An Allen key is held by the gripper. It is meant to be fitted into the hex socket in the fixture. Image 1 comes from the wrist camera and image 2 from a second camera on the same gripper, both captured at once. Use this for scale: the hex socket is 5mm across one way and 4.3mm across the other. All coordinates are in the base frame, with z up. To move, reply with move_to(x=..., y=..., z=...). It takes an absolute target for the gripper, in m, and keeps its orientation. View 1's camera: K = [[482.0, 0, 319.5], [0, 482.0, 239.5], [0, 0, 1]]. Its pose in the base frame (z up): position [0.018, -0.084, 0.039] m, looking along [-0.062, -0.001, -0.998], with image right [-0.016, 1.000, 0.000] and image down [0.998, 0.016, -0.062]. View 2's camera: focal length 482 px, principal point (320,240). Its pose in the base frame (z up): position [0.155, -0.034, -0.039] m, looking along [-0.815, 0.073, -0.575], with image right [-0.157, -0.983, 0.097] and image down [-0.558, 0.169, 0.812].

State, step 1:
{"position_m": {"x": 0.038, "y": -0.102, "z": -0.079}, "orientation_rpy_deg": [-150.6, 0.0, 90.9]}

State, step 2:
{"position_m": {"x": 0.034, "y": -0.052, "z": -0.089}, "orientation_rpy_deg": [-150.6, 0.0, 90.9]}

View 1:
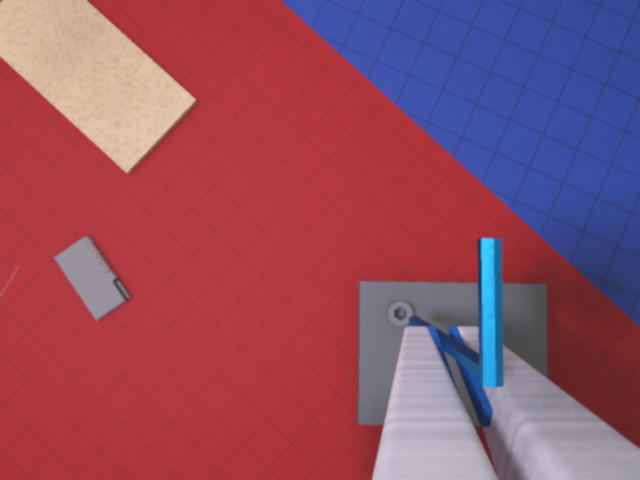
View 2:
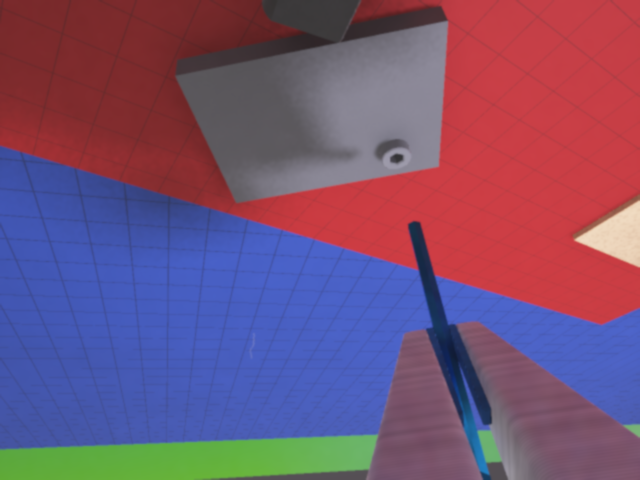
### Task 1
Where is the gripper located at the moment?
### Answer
{"x": 0.034, "y": -0.052, "z": -0.089}

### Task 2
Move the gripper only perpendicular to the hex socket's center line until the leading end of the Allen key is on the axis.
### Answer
move_to(x=0.034, y=-0.052, z=-0.089)

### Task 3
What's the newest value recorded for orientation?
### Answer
[-150.6, 0.0, 90.9]
